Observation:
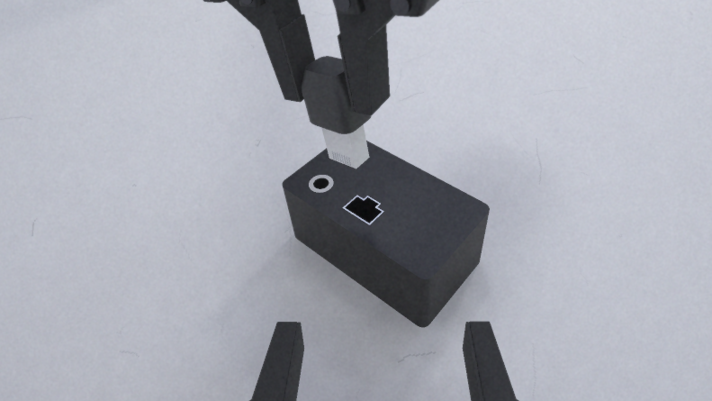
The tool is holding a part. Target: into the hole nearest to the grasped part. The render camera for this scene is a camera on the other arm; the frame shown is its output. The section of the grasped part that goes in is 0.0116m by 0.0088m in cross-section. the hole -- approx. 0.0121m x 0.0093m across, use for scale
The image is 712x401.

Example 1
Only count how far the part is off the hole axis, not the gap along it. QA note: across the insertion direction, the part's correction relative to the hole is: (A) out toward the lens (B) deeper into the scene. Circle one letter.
B
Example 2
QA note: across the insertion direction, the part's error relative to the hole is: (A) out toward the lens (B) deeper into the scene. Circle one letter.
A
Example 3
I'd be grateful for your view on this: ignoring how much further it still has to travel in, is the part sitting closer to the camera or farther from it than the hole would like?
closer
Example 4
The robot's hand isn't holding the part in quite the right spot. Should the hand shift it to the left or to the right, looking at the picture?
It should shift it to the right.
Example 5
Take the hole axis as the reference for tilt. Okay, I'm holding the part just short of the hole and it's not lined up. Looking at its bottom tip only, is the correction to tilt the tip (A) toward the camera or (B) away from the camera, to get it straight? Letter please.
B
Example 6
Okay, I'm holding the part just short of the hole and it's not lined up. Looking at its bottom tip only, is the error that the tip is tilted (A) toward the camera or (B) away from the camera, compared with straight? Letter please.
A
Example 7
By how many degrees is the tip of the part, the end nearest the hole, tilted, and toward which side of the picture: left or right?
5.3° to the right
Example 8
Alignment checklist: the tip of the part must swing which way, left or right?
left
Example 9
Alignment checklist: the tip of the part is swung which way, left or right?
right
